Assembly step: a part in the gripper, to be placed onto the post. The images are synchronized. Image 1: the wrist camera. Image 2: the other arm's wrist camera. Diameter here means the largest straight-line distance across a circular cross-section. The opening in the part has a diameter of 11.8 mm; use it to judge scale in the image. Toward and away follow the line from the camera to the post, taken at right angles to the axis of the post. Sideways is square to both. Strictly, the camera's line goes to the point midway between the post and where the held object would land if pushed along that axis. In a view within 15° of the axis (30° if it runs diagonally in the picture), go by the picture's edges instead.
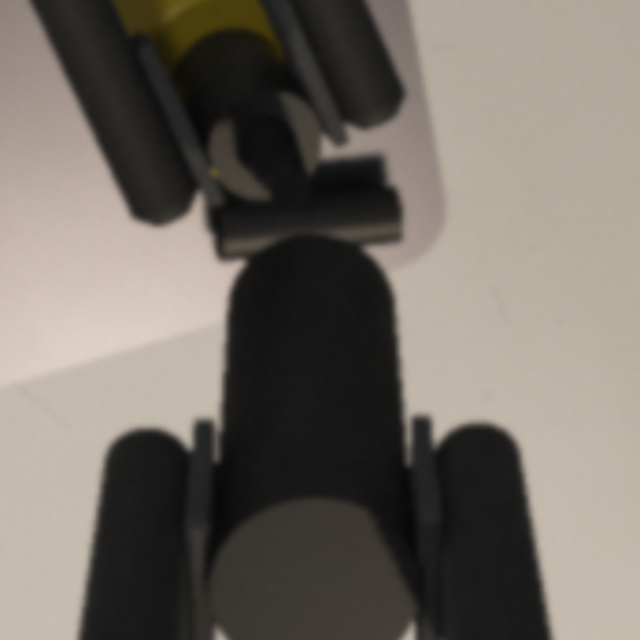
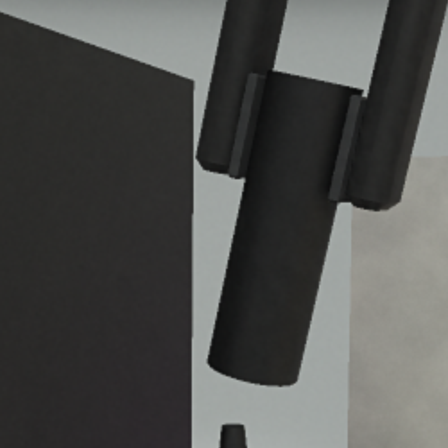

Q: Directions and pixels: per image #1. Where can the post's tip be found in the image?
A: [292, 190]

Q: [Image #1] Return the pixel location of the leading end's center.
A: [311, 310]

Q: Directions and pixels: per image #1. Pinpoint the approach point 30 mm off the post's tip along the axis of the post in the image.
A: [384, 347]

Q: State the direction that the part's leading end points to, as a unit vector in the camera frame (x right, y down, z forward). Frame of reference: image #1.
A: [-0.05, -0.38, 0.93]

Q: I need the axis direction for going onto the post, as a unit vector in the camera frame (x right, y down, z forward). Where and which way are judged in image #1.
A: [-0.27, -0.38, 0.89]

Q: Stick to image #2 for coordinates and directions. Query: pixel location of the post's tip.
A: [233, 425]

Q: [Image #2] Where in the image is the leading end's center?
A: [252, 372]

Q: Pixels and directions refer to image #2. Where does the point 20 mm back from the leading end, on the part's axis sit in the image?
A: [280, 242]

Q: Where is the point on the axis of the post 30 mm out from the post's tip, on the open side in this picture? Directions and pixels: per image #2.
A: [233, 217]

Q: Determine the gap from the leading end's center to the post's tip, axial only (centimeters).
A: 0.67

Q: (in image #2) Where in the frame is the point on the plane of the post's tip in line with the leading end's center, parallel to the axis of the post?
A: [251, 416]

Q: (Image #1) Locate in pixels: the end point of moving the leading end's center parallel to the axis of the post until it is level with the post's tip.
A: [293, 276]

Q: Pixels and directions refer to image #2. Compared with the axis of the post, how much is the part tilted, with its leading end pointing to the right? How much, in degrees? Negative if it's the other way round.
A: -11.8

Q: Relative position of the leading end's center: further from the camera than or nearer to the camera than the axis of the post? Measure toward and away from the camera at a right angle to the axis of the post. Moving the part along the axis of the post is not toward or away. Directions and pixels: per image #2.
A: Further

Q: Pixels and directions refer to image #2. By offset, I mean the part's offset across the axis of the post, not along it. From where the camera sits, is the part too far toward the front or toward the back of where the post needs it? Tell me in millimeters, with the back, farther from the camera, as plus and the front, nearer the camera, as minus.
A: +7.3 mm

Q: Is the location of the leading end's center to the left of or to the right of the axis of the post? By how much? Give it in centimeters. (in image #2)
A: 0.28 cm right

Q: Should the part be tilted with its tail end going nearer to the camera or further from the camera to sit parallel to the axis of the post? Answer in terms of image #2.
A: Further
